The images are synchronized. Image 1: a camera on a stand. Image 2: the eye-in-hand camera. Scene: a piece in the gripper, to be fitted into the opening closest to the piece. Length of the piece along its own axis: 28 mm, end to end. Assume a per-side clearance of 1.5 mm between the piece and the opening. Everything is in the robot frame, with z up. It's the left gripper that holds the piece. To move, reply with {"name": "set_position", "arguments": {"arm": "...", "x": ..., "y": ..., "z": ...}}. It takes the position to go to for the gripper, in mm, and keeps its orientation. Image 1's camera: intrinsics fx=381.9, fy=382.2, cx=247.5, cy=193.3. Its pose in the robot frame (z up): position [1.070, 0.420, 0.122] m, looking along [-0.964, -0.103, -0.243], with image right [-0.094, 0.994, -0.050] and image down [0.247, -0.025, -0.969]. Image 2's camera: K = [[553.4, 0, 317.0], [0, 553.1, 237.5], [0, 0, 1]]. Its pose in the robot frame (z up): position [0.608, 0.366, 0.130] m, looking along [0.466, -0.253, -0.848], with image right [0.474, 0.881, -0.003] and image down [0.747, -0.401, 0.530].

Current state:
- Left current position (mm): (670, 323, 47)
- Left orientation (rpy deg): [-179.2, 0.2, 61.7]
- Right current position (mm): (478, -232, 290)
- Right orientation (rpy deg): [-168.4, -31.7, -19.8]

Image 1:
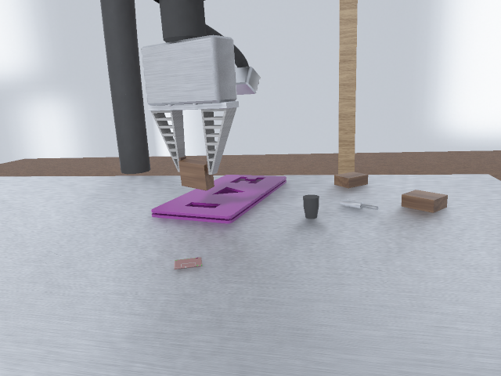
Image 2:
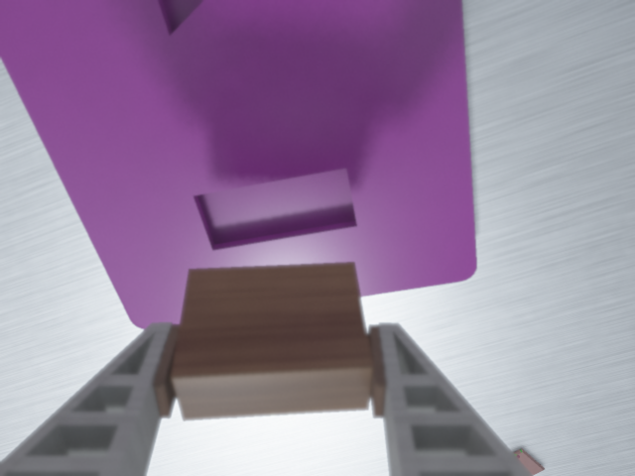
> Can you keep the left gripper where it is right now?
{"name": "set_position", "arguments": {"arm": "left", "x": 670, "y": 323, "z": 47}}
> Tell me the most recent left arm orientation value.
[-179.2, 0.2, 61.7]
